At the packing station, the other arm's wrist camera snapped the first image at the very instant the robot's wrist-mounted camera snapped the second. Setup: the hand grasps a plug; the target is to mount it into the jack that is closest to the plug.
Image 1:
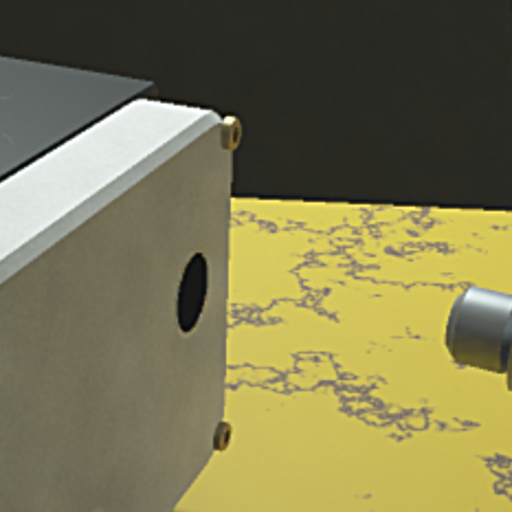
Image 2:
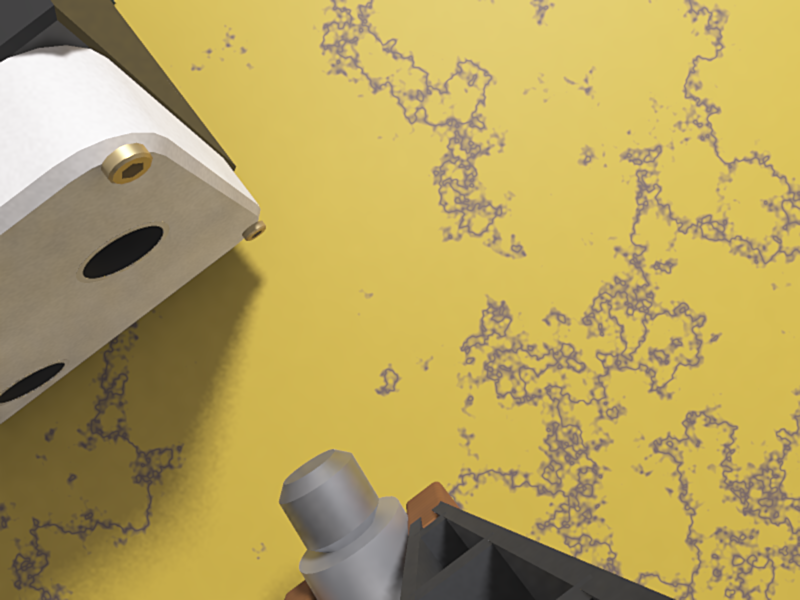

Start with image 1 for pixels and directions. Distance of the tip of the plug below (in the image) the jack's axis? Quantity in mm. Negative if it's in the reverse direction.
-3.7

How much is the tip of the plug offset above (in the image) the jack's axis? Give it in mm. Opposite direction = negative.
3.7

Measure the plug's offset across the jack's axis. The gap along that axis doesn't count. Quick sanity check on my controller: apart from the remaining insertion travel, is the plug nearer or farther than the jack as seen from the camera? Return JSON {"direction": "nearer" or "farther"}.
{"direction": "farther"}

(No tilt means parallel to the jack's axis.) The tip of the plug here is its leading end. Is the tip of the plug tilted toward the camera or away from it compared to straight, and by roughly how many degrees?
Away from the camera, 5°

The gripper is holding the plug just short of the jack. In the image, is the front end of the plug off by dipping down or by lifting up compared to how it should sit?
up
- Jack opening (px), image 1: (192, 292)
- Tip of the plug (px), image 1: (454, 321)
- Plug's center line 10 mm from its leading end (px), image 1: (503, 333)
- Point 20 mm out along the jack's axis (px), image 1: (290, 310)
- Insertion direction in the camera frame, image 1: [-0.98, -0.18, 0.11]
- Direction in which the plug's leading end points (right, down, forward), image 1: [-0.95, -0.23, 0.20]
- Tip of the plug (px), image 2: (309, 466)
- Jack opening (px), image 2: (124, 252)
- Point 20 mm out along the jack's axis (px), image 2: (190, 338)
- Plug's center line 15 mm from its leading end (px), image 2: (352, 537)
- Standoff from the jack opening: 51.7 mm
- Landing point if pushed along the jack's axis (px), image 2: (136, 238)
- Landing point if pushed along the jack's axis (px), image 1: (200, 275)
